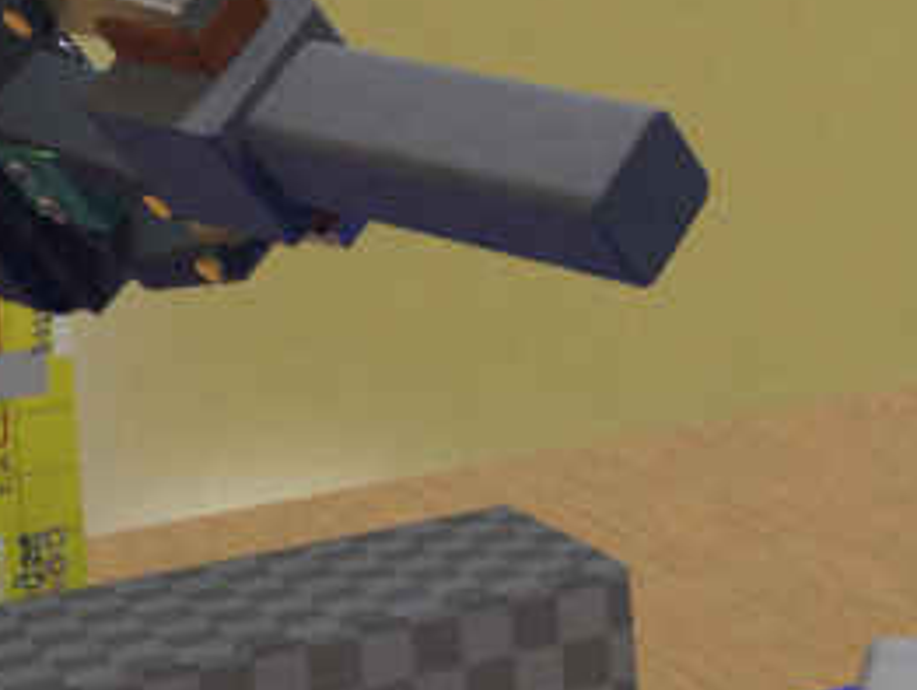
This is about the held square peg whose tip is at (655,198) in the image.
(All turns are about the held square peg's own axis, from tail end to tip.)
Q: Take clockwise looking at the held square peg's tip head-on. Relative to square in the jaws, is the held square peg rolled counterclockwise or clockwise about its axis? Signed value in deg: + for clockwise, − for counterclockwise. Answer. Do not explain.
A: -3.4
